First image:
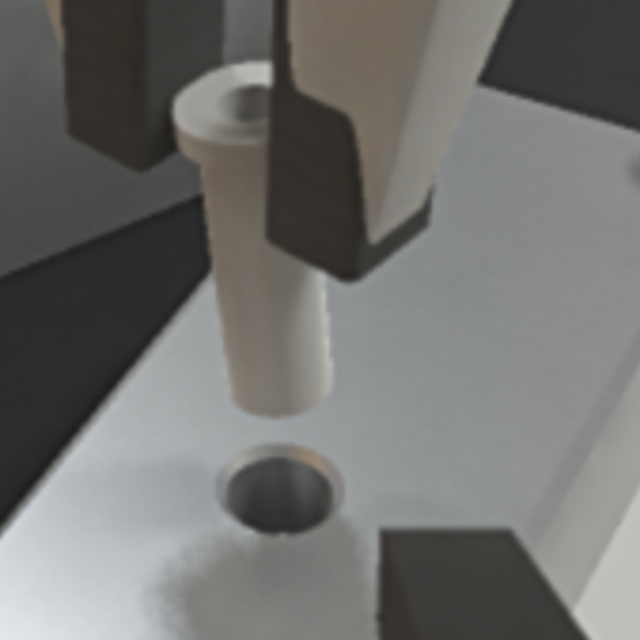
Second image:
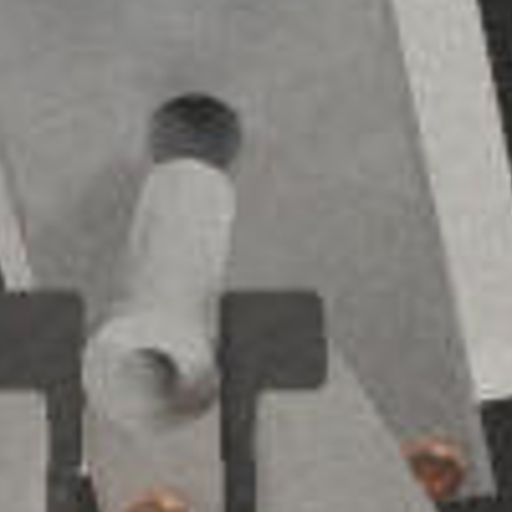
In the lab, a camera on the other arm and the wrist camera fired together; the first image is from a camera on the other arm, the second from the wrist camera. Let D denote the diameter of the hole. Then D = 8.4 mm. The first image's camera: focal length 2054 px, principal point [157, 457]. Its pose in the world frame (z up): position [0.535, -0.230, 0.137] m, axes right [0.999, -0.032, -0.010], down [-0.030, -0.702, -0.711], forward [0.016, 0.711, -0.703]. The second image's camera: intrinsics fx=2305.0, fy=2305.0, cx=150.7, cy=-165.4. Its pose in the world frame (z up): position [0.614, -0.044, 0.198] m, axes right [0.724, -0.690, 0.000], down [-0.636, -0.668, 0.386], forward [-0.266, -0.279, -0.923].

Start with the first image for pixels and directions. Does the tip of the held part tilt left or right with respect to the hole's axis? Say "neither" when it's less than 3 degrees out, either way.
Right

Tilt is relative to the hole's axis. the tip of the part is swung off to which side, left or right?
right

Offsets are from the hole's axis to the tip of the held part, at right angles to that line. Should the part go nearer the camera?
Yes

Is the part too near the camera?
No

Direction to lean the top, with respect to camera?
Toward the camera.

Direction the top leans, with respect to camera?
Away from the camera.

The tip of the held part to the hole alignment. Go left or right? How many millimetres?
0 mm
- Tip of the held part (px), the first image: [280, 384]
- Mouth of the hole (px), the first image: [280, 488]
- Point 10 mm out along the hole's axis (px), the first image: [284, 392]
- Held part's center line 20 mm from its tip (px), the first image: [255, 150]
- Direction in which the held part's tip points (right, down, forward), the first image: [0.12, 0.76, 0.64]
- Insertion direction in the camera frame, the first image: [0.01, 0.71, 0.70]
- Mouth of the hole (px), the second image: [194, 141]
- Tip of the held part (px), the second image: [188, 199]
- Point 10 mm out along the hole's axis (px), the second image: [196, 203]
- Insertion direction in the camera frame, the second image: [0.00, -0.39, 0.92]
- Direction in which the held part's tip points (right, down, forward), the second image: [0.13, -0.40, 0.91]
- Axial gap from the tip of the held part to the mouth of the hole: 10 mm
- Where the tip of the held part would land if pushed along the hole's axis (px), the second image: [186, 137]
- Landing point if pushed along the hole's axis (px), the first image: [275, 481]
